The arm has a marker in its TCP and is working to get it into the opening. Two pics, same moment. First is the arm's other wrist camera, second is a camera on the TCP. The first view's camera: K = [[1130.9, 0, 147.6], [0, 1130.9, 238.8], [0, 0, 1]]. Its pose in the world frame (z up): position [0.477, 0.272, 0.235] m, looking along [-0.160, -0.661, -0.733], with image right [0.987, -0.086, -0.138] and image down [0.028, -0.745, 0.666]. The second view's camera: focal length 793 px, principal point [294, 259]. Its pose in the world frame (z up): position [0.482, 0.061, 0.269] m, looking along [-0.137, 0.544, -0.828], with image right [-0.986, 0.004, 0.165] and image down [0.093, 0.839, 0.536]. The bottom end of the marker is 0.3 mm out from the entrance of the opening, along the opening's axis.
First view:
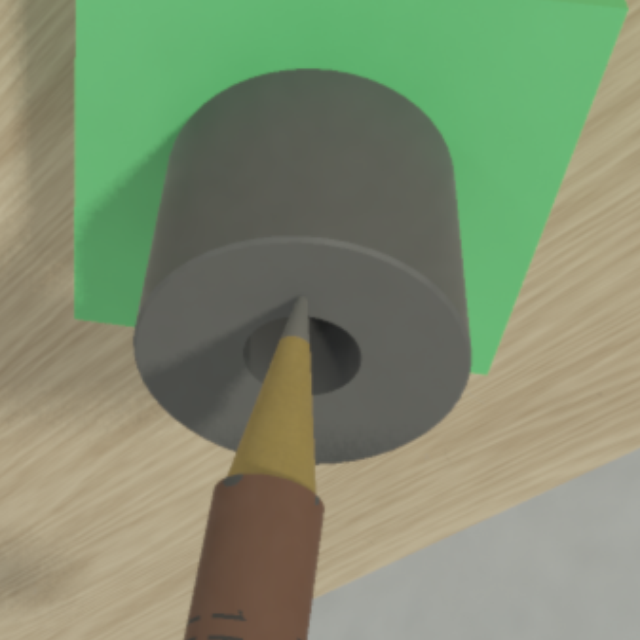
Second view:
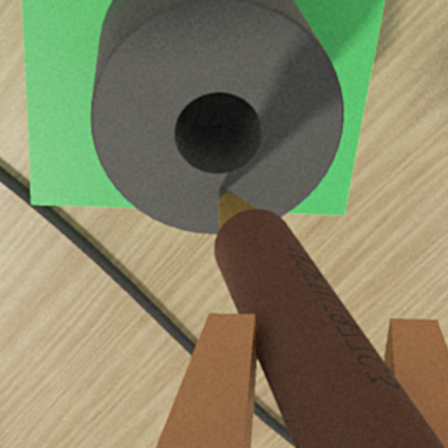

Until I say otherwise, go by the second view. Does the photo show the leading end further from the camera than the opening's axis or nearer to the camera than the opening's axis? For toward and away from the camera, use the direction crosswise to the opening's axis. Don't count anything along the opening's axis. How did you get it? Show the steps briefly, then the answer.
The second view: leading end at [222, 190], opening at [218, 134]
The first view: leading end at [302, 299], opening at [301, 357]
Let g be the gap along the axis, d the offset away from the second view's camera, and s the offset to the right in the second view
s ≈ -1.7 mm
In the second view it looks 12.5 mm out along the axis: 0.41 g + 0.91 d + 0.01 s = 12.5
In the first view it looks -9.0 mm out along the axis: 0.74 g - 0.66 d + 0.1 s = -9.0
Solving: g = 0.2 mm, d = 13.6 mm
Final answer: further

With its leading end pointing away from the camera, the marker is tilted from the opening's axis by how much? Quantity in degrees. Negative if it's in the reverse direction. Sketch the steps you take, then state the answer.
Leading end at [222, 190]
50 mm back along its center line: [272, 280]
If it were straight, that would be at [247, 322]
The difference has a component of 33.0 px nearer to the camera
At about 4.63 px/mm, that's 33.0 / 4.63 = 7.1 mm
Its rear end leans asin(7.1 / 50) = 8° that way, so its leading end points further from the camera
Final answer: 8

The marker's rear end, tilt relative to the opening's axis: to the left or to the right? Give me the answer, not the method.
right
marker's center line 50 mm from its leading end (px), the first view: [250, 609]
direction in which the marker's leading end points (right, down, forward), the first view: [0.22, -0.77, 0.60]
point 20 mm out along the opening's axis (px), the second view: [227, 175]
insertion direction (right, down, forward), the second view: [-0.17, -0.54, 0.83]
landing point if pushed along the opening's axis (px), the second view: [222, 189]
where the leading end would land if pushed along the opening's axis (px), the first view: [302, 297]

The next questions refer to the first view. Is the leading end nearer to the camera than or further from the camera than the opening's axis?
nearer

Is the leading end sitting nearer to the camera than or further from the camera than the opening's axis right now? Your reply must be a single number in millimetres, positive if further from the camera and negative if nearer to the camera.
-13.7

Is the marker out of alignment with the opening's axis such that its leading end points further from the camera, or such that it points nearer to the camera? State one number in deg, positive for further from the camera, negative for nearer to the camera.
-9

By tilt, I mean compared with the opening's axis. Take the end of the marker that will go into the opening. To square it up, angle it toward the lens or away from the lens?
Away from the lens
